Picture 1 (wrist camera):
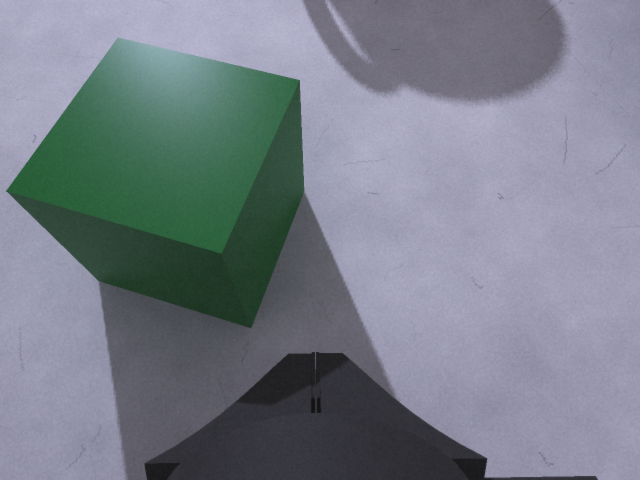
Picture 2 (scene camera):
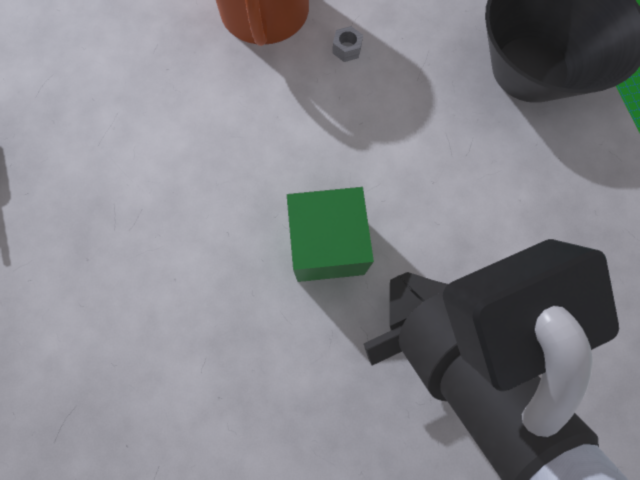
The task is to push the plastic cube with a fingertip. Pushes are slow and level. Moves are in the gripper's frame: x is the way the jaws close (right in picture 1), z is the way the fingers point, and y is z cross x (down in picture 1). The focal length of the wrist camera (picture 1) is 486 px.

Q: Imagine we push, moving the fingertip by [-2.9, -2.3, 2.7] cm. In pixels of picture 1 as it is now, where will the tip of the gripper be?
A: [222, 247]

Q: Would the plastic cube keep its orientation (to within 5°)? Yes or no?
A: No
